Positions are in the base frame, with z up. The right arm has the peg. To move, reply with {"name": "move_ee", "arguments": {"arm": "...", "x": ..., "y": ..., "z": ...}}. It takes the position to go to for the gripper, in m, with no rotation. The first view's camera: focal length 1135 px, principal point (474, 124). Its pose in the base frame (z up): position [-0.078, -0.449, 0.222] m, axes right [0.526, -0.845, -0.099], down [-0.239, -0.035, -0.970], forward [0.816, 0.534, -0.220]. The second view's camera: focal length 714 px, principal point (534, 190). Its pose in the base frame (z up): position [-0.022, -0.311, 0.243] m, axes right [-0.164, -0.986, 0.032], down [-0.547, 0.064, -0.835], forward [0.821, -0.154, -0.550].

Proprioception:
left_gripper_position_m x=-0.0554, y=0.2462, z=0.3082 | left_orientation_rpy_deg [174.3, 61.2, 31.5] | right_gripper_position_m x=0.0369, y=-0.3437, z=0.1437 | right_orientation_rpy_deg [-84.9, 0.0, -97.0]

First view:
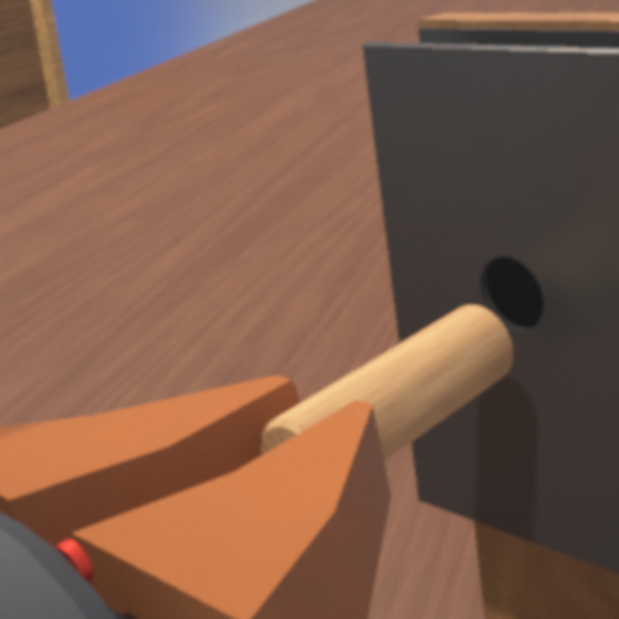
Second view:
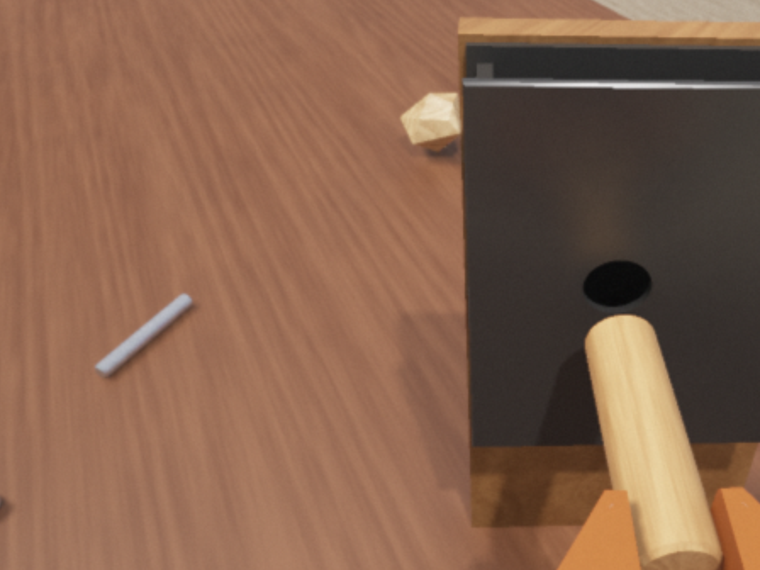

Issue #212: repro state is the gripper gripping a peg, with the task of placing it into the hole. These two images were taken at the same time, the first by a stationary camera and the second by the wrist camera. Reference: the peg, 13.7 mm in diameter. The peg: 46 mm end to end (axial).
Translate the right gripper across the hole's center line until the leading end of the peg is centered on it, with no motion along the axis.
{"name": "move_ee", "arguments": {"arm": "right", "x": 0.0369, "y": -0.3440, "z": 0.1492}}
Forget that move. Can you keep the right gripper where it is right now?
{"name": "move_ee", "arguments": {"arm": "right", "x": 0.0369, "y": -0.3437, "z": 0.1437}}
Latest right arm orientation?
[-84.9, 0.0, -97.0]
